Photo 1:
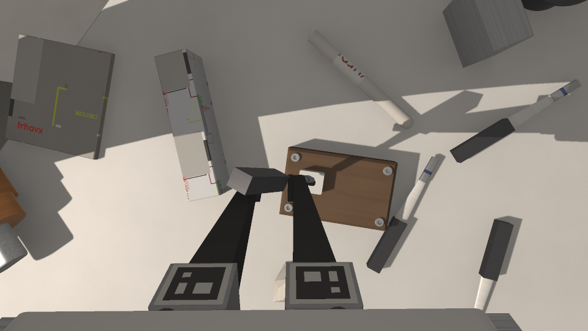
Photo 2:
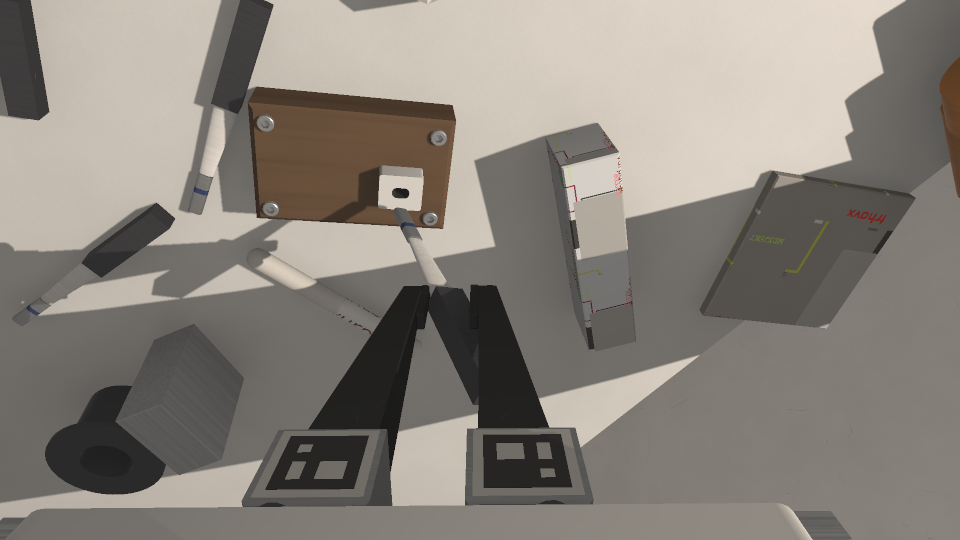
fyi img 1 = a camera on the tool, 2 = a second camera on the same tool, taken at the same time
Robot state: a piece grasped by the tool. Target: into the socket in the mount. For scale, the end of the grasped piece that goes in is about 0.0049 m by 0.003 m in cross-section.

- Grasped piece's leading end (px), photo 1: (310, 178)
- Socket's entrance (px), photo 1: (310, 182)
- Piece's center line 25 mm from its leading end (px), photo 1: (294, 179)
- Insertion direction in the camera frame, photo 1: [0.11, -0.08, 0.99]
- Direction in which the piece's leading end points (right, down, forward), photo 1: [0.37, 0.02, 0.93]
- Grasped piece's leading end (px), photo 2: (400, 211)
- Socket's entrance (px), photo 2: (400, 193)
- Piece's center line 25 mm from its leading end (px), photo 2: (423, 256)
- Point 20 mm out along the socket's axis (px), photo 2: (401, 223)
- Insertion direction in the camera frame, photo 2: [-0.12, -0.57, 0.81]
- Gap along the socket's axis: 7 mm
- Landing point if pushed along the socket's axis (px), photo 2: (399, 201)
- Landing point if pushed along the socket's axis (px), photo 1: (311, 177)

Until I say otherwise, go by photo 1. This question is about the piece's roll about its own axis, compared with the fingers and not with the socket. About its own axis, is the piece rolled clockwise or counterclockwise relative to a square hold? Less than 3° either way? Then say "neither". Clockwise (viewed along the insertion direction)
Clockwise

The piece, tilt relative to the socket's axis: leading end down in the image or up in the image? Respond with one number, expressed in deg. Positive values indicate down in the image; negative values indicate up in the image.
6

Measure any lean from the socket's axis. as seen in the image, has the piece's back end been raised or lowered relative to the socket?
it's been raised.

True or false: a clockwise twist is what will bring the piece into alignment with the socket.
False

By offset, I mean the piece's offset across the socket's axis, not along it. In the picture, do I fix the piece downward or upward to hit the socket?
Fix it downward in the picture.

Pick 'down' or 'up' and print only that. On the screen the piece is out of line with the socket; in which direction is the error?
up

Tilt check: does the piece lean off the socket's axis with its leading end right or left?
Right

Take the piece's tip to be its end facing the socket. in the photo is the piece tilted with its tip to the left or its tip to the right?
right
